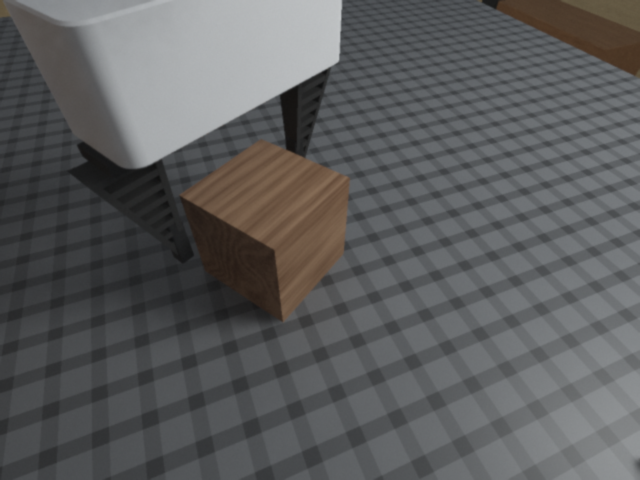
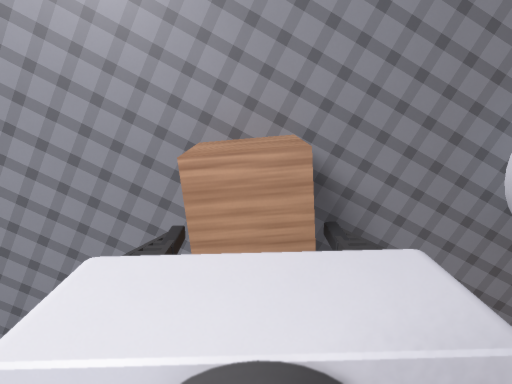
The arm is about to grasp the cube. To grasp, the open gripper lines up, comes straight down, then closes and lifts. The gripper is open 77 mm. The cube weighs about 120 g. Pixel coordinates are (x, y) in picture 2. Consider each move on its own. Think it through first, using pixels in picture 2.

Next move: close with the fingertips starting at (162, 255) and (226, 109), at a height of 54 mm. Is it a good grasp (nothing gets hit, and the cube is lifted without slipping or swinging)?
Way in: clear.
The fingers overlap it by 5 mm from their tips.
They meet a corner or a slope.
That's too steep for friction to hold.
Answer: No.

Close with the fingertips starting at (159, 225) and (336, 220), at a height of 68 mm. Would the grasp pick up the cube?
Way in: clear.
Between the pads: nothing. They close 9 mm short of it.
Answer: No
